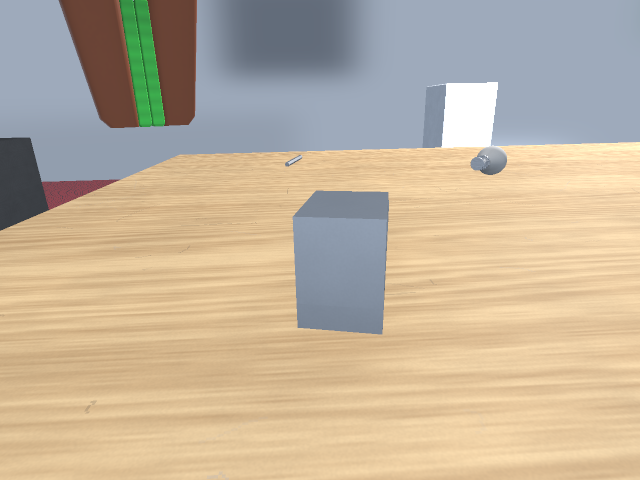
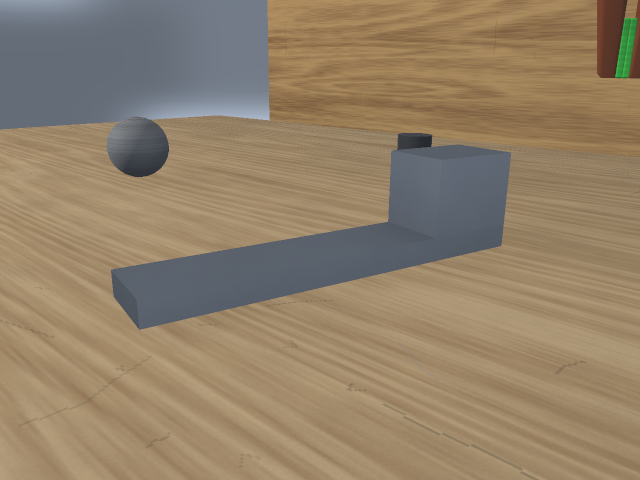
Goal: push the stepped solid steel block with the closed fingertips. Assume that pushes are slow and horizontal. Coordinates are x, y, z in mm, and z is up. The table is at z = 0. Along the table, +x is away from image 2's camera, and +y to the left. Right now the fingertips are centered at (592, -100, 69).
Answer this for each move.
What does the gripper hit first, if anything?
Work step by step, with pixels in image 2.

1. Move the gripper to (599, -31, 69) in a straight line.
Path of the gripper's tip: (620, 78) to (444, 76)
Height above the table: 69 mm to 69 mm
Nothing is in the way.
Answer: Nothing
